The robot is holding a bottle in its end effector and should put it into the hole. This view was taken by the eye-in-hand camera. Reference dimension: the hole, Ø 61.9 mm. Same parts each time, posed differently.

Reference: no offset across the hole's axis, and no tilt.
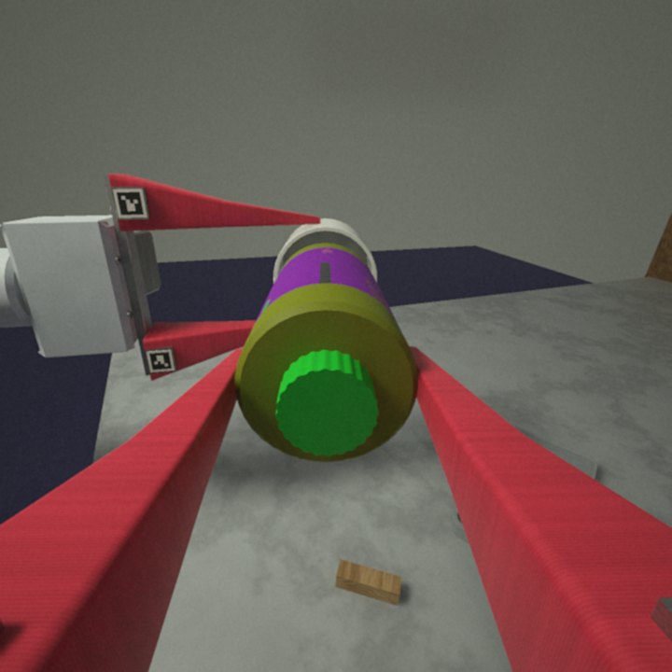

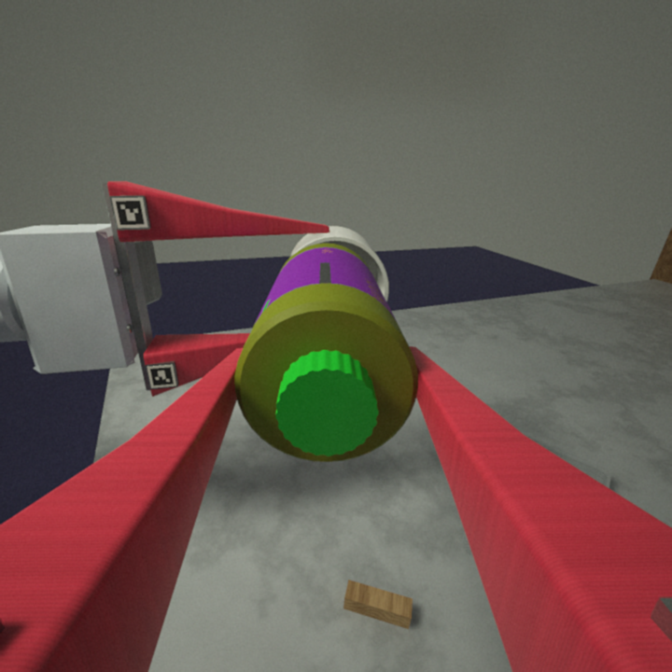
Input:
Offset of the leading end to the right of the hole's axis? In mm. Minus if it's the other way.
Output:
-5

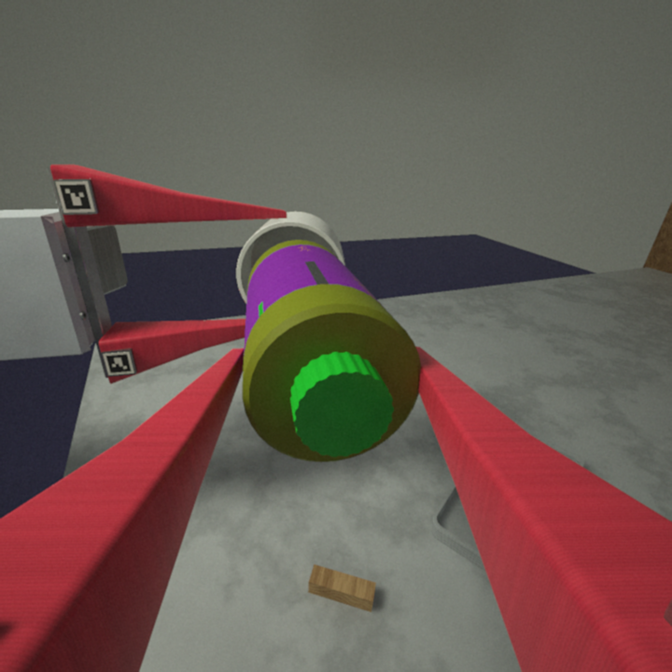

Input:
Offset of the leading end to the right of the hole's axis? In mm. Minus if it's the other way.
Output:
5

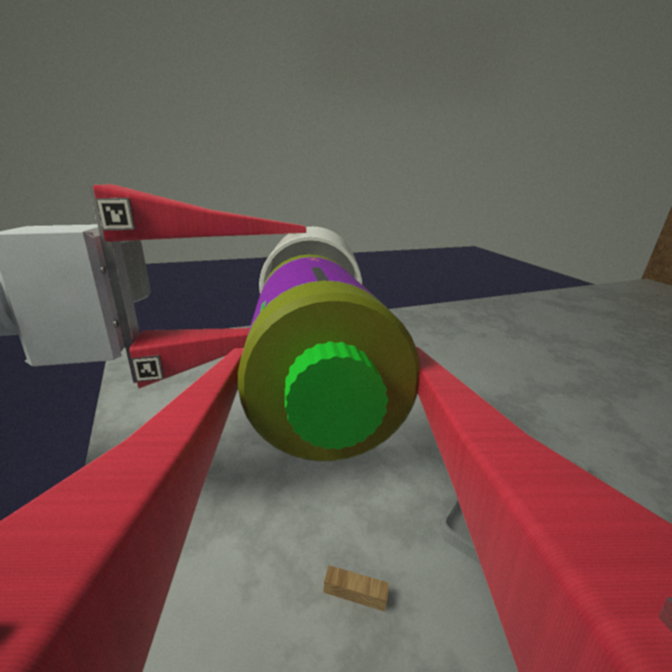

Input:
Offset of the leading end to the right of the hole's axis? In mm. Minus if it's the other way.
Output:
0

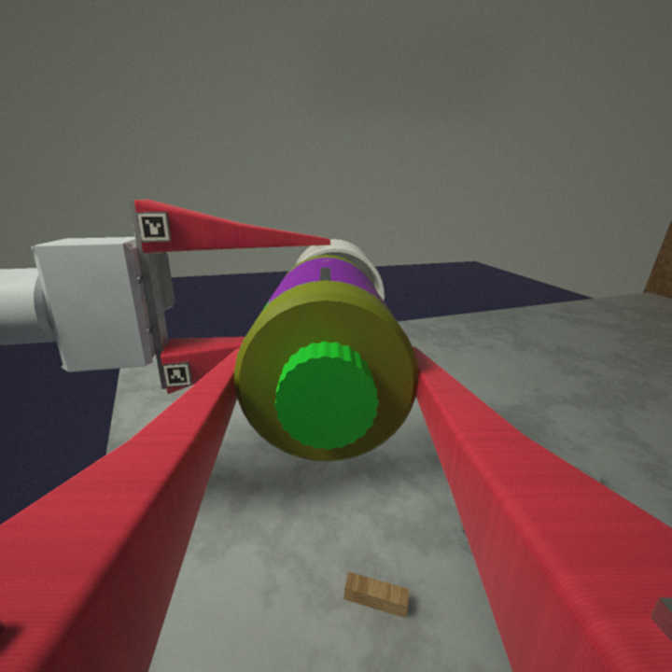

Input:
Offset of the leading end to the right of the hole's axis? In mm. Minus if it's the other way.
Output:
-6

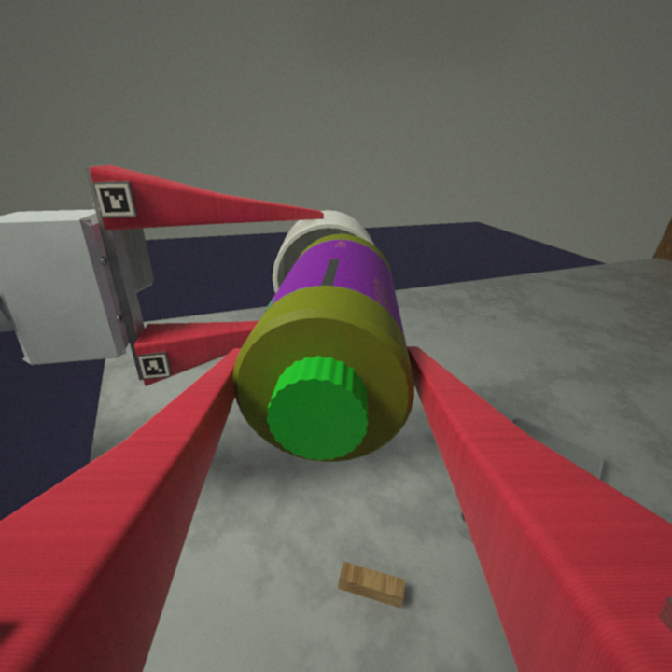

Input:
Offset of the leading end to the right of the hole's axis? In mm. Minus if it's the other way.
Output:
7

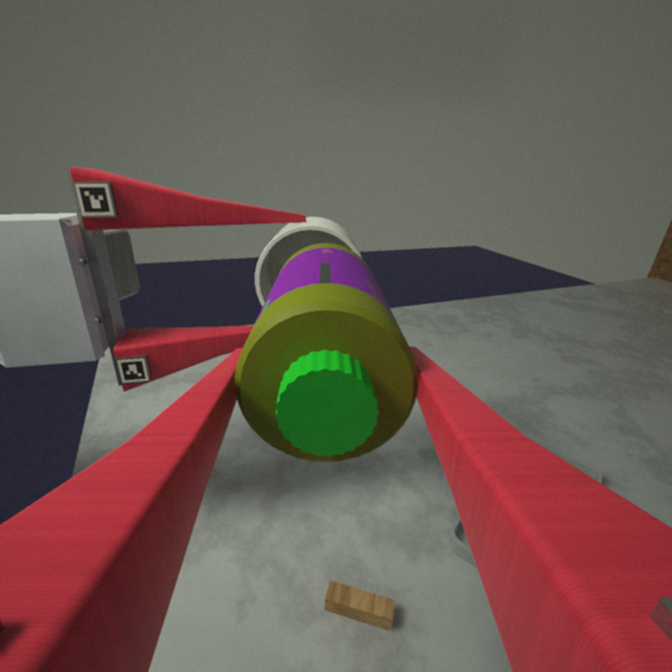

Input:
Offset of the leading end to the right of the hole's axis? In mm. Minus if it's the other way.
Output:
8

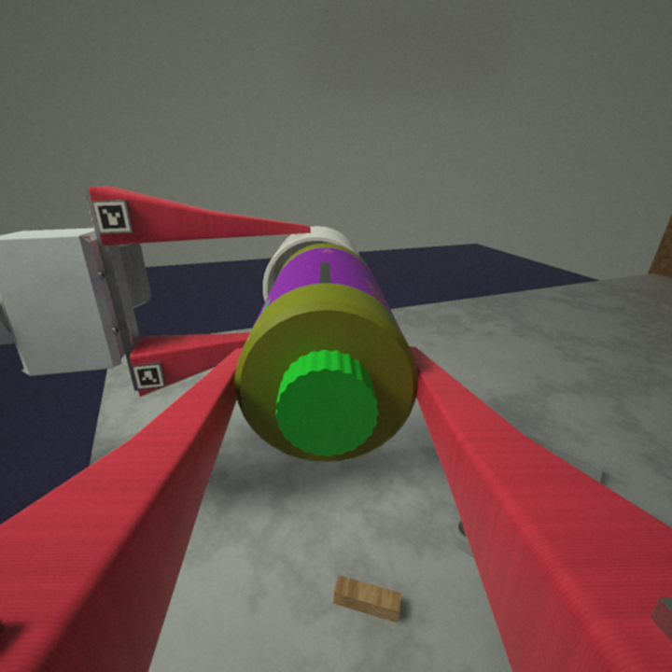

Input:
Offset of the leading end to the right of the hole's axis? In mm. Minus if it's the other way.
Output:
6
